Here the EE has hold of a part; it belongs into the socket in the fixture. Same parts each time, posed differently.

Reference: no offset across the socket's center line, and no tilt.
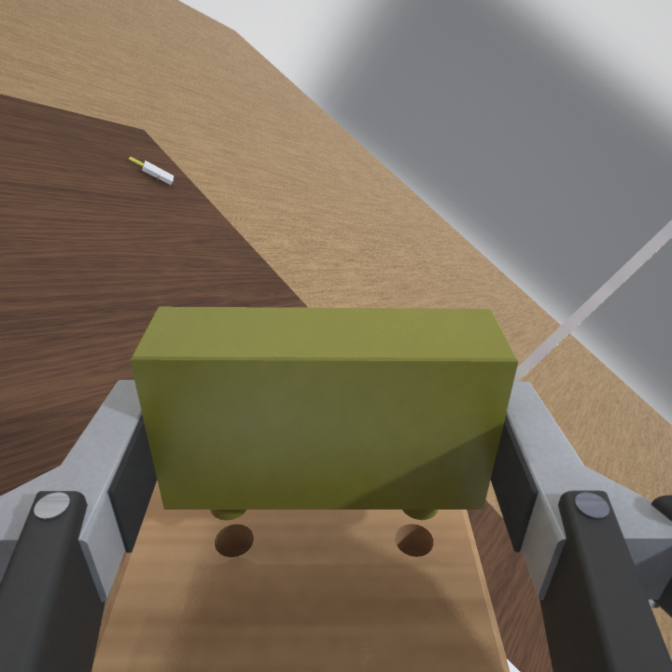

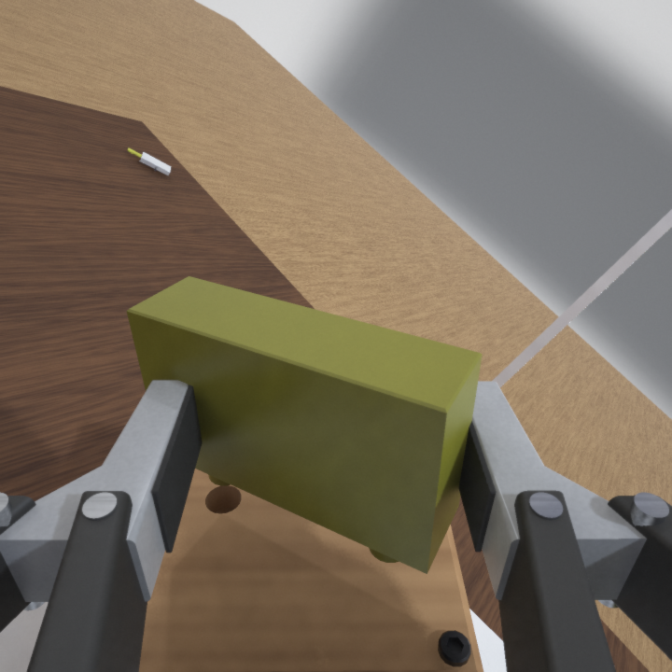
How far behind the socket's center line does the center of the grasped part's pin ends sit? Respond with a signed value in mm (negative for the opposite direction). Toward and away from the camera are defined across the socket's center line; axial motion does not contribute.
-13.2

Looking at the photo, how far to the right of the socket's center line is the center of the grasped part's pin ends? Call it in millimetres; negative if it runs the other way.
-1.0

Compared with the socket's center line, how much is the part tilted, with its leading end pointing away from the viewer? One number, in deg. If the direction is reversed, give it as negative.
-2

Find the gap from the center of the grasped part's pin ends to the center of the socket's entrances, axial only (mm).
12.9 mm

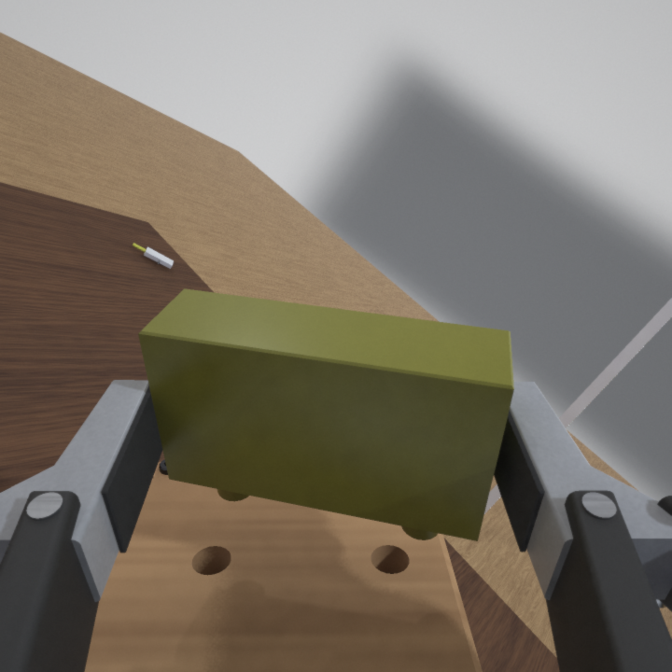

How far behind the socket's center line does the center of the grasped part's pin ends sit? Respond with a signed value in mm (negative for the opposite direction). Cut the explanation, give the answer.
-1.7

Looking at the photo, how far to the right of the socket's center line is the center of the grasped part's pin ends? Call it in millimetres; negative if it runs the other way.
5.6

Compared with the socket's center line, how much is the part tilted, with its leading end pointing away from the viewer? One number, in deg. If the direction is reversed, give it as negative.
11

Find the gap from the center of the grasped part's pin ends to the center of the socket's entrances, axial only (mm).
16.8 mm

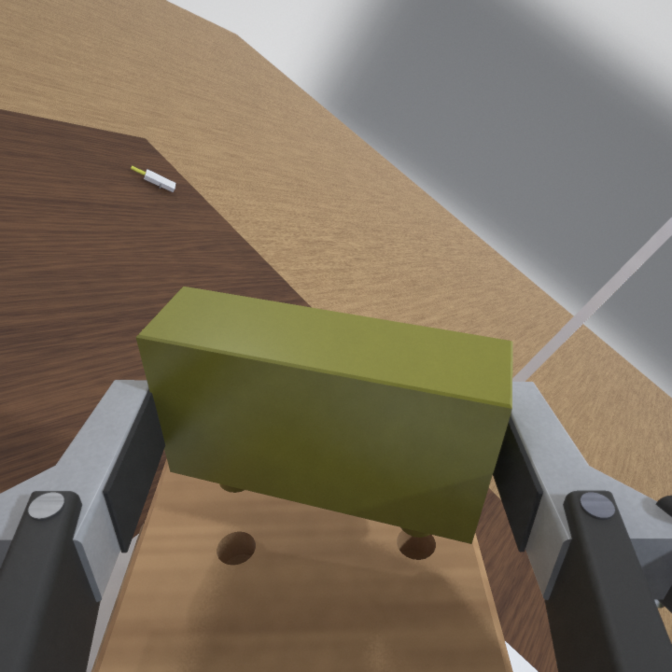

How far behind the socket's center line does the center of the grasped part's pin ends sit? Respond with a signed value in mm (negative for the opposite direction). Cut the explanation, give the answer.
2.7

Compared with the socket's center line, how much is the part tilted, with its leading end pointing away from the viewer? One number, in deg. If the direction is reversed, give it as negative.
5

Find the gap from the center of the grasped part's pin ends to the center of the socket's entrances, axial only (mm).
12.5 mm

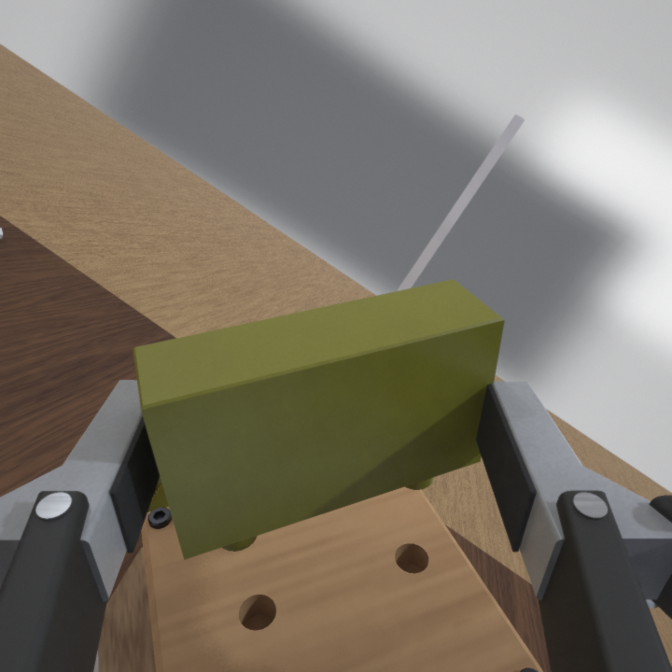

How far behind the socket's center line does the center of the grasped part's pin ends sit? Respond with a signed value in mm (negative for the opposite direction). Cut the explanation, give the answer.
-0.9

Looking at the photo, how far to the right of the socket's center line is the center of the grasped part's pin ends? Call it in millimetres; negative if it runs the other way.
-2.2

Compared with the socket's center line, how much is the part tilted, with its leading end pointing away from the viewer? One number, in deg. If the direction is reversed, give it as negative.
1

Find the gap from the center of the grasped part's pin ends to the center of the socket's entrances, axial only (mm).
30.5 mm

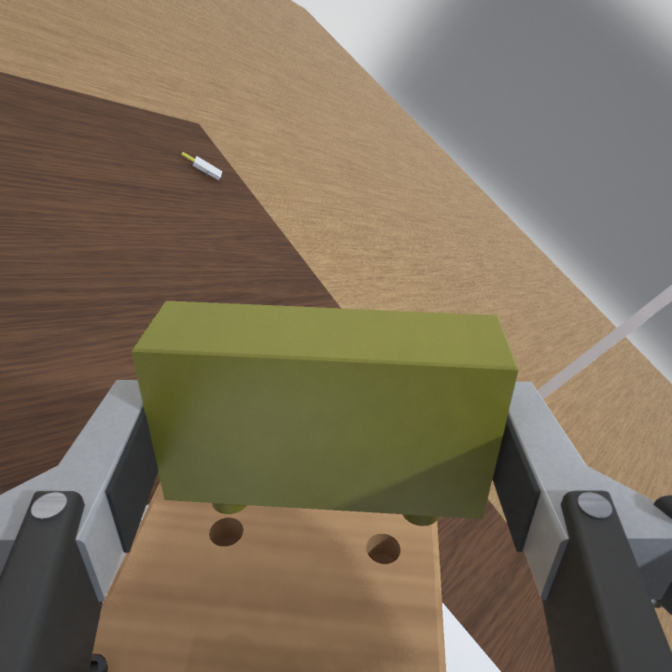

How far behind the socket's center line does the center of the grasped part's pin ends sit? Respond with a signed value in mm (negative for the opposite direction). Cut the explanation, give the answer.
-10.3

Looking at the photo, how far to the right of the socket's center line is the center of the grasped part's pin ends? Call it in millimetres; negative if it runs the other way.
4.9

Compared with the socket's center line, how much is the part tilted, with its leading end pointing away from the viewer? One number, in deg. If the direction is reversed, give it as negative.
-2

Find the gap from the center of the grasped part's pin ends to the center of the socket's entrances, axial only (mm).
26.8 mm

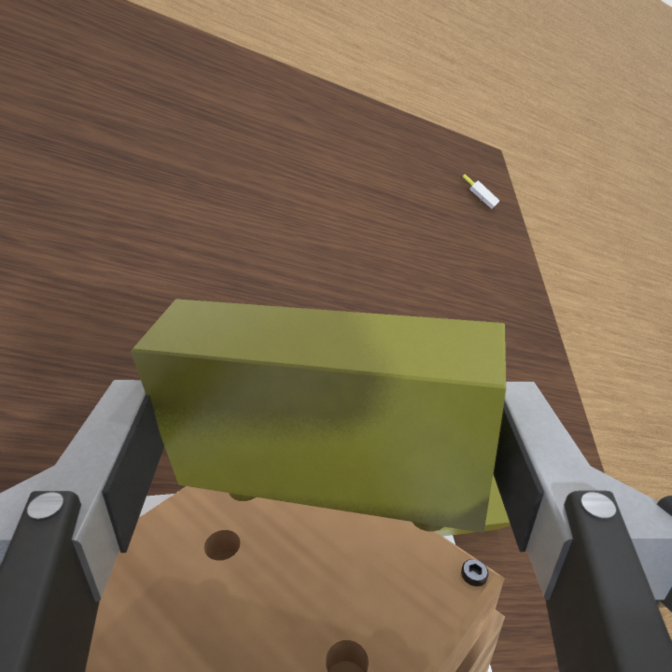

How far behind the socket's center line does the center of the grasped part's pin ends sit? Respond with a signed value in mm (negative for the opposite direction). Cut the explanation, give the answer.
8.4

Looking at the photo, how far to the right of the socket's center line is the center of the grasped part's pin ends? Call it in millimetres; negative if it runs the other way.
13.1

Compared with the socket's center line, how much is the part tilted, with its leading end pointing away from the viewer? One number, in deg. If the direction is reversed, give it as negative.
3

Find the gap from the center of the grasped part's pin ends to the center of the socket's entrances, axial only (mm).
22.2 mm

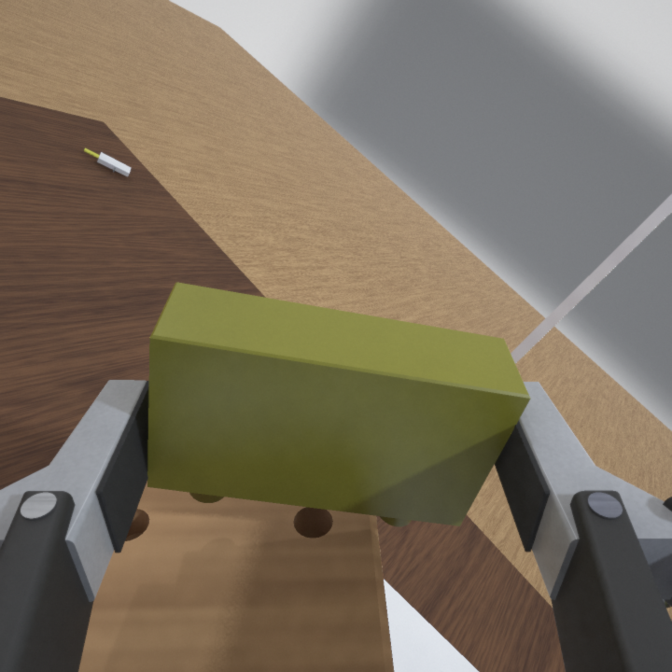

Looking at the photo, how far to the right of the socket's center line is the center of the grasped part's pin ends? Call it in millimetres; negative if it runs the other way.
18.6

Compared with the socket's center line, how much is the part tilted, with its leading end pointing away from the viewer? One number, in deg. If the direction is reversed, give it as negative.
5

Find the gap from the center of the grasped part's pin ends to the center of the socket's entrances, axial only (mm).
7.1 mm
